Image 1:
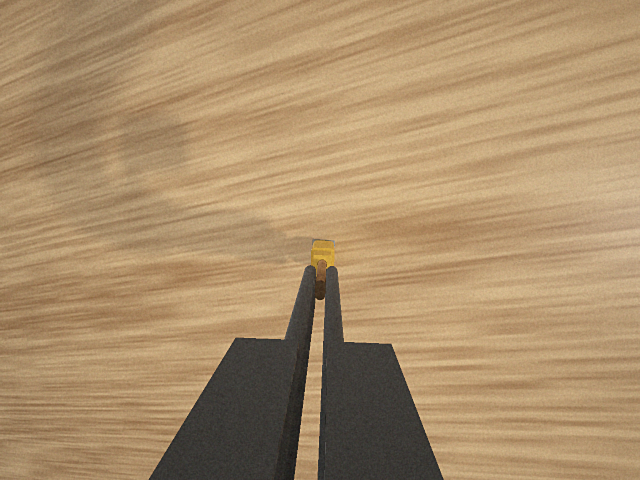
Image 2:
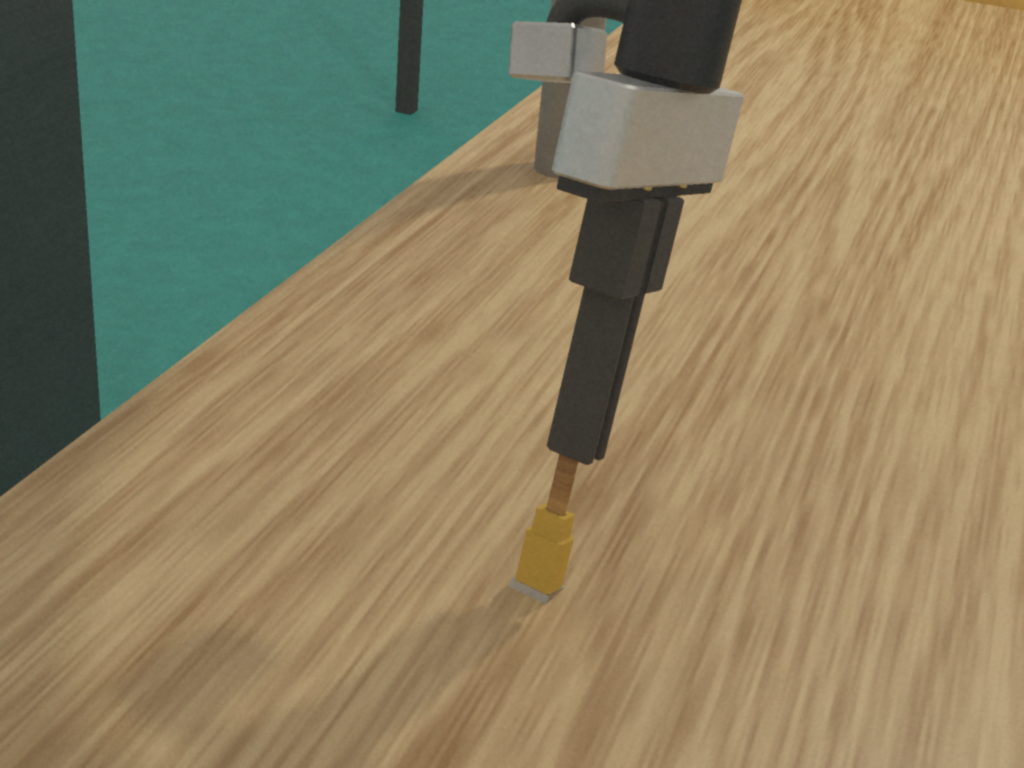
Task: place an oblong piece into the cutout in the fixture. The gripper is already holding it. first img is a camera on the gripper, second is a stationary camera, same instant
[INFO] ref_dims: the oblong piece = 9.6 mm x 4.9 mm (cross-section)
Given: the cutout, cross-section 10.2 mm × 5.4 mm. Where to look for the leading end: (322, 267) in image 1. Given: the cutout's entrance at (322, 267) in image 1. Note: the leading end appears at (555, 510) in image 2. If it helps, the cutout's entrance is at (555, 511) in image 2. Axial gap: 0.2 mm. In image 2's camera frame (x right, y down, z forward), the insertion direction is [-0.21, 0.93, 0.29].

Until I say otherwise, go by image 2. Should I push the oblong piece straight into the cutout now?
Yes. It's lined up and straight, so guide it straight in.

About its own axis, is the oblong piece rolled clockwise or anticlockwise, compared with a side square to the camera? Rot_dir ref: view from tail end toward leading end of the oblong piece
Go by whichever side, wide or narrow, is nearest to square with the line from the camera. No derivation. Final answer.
Clockwise
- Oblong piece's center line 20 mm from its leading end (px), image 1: (321, 278)
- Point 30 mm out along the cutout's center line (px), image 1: (320, 284)
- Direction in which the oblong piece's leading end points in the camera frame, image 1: [0.03, -0.18, 0.98]
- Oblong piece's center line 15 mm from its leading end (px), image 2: (563, 480)
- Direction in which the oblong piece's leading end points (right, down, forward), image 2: [-0.21, 0.93, 0.29]
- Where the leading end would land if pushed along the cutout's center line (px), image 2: (555, 511)
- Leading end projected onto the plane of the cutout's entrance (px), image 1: (322, 267)
